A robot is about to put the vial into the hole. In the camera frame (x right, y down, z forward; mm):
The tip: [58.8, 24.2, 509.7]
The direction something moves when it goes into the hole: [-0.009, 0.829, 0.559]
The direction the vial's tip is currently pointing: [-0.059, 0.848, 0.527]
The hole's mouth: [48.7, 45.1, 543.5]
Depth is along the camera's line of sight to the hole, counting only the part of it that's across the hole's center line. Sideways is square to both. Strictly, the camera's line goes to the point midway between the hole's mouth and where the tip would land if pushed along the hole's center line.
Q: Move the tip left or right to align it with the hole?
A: left
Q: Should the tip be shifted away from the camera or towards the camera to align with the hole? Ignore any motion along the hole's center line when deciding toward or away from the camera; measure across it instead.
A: away
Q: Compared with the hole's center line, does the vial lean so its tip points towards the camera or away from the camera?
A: towards
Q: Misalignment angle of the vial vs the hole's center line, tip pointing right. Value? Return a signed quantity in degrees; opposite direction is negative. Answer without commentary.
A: -3
